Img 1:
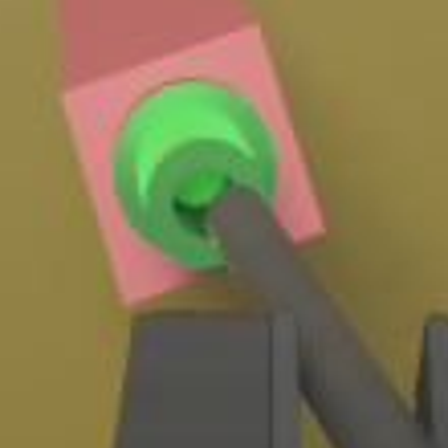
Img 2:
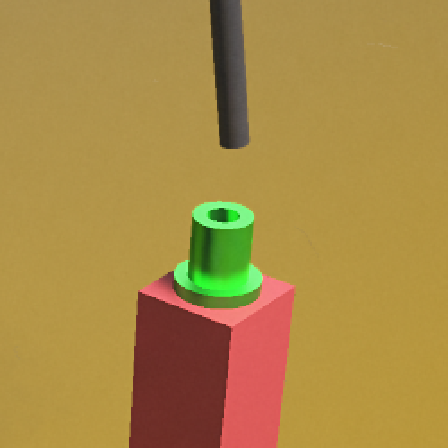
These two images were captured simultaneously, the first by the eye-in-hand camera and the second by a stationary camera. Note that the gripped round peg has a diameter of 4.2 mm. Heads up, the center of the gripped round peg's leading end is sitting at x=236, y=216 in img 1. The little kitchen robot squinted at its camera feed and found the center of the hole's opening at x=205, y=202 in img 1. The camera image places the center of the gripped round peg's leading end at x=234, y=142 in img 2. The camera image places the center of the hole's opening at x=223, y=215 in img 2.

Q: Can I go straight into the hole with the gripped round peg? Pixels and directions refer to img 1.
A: No. Tilt the gripped round peg's back end 7° left and 5° up in the image, pivoting on its leading end. Move the gripped round peg 1.0 mm left and 2.2 mm down in the image. Then guide it straight in.
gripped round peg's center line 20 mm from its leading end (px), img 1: x=319, y=346
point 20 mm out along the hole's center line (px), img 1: x=235, y=290
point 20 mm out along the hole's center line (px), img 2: x=235, y=81
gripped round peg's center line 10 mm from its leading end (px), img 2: x=230, y=73
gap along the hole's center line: 12.1 mm
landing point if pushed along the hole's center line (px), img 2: x=227, y=222
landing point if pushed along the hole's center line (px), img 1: x=218, y=170
